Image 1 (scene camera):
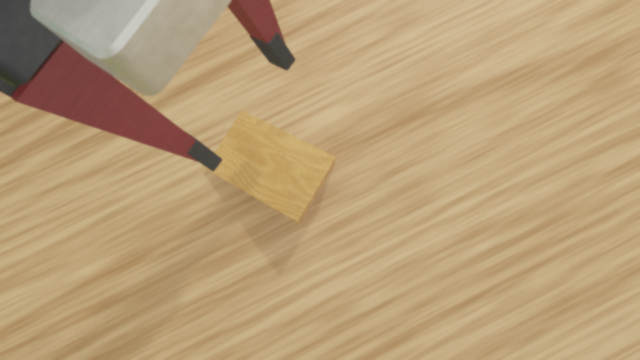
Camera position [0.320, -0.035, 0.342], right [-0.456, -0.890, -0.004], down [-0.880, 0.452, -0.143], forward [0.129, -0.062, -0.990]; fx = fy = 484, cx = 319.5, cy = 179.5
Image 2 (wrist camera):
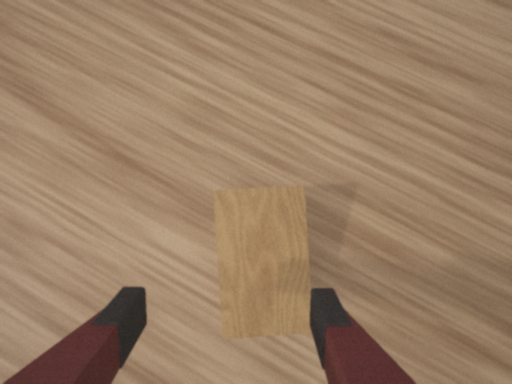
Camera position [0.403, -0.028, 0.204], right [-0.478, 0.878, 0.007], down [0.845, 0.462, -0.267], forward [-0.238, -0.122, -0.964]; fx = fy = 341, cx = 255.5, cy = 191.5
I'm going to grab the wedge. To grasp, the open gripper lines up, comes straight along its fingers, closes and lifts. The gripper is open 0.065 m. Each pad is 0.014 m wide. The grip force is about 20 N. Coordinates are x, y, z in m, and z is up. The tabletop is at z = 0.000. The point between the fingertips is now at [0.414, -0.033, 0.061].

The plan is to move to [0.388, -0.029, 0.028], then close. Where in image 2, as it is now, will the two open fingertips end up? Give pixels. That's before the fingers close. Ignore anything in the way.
[200, 258] and [328, 259]

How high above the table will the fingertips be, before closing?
0.028 m

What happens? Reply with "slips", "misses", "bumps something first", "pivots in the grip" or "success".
misses
